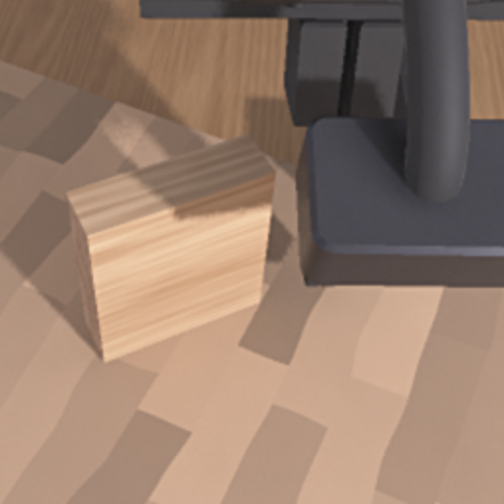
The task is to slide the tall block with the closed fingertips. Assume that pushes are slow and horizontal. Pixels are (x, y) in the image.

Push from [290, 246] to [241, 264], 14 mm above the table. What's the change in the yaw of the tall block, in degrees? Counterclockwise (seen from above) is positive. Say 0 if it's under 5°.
0
